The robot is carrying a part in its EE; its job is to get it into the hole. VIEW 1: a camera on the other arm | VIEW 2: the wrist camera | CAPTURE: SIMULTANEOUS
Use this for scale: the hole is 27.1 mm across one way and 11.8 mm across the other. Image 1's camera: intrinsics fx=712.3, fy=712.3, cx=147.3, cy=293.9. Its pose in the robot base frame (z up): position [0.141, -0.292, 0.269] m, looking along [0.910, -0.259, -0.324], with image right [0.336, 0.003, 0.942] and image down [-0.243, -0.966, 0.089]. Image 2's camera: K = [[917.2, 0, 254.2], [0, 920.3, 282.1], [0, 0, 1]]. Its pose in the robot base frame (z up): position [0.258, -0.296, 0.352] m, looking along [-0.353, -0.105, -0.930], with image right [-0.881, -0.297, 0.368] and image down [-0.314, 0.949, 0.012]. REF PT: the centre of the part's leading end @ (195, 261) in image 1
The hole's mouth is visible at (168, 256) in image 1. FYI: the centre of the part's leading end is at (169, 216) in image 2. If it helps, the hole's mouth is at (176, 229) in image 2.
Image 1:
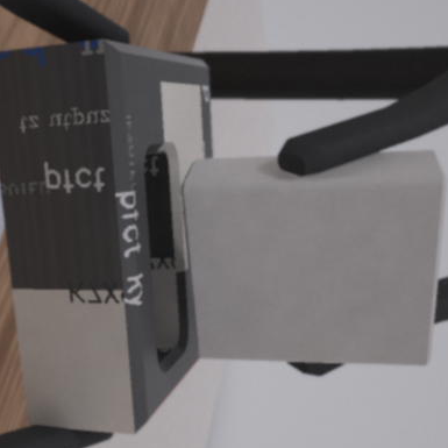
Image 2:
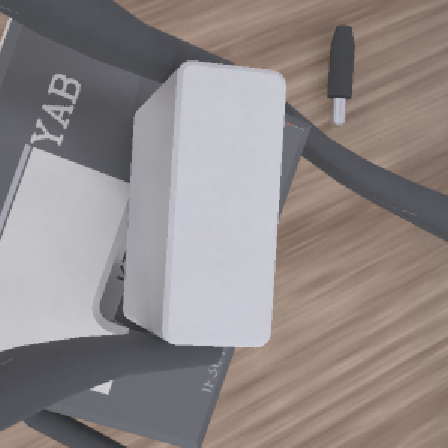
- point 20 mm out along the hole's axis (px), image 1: (324, 256)
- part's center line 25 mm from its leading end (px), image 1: (393, 261)
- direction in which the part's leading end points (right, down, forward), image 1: [-0.97, -0.01, 0.25]
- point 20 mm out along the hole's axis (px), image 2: (226, 236)
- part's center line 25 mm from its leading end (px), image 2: (214, 208)
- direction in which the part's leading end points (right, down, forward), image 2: [-0.26, -0.04, 0.96]
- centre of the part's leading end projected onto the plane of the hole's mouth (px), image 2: (163, 216)
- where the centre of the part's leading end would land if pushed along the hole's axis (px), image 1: (173, 261)

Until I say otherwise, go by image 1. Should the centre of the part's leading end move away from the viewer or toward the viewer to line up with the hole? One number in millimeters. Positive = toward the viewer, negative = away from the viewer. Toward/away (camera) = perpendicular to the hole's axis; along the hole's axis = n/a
2

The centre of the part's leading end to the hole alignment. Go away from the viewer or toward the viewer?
toward

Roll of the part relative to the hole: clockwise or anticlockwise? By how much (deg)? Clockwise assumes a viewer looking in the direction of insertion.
anticlockwise, 15.6°

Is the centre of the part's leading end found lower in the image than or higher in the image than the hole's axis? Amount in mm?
lower, 1 mm

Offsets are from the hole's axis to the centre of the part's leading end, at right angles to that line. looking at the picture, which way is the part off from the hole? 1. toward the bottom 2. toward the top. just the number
1

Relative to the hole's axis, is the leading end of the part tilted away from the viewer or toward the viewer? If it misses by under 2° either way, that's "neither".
toward

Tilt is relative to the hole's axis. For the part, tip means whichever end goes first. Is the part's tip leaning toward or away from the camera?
It's leaning toward the camera.

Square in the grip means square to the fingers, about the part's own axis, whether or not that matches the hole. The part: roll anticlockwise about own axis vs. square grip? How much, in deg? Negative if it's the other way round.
0.0

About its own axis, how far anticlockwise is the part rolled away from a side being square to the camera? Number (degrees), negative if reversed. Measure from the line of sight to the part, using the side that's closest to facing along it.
27.2

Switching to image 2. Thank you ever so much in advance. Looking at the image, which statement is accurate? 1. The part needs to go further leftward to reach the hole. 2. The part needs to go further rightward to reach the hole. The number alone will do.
2

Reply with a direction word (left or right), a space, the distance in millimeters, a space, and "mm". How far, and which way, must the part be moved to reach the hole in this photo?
right 2 mm
